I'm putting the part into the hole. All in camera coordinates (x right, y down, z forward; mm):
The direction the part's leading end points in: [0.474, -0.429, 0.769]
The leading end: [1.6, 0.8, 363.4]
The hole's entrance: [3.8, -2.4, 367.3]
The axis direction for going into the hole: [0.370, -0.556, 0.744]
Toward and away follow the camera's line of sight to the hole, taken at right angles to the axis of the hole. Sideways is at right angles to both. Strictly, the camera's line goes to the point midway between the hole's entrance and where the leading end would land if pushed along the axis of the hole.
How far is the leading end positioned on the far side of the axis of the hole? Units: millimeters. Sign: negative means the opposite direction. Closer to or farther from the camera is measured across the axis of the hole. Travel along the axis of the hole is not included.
+0.3
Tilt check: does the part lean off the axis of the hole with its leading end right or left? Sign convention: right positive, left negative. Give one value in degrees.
+9
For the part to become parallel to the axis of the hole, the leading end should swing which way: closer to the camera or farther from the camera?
Closer
